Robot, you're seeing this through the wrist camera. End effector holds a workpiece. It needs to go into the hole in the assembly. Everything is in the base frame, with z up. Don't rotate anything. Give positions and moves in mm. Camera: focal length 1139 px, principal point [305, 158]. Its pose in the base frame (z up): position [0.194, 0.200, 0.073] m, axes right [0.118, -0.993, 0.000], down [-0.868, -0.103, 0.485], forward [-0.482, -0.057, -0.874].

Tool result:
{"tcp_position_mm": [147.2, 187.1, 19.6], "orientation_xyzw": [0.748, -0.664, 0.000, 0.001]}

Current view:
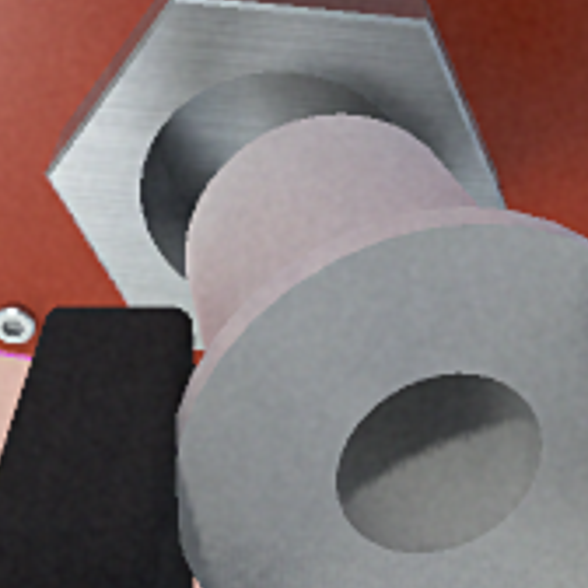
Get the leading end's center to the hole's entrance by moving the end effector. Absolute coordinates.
[147.8, 190.8, 14.1]
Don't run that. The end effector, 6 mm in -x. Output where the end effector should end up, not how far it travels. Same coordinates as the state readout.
[141.2, 187.1, 19.6]
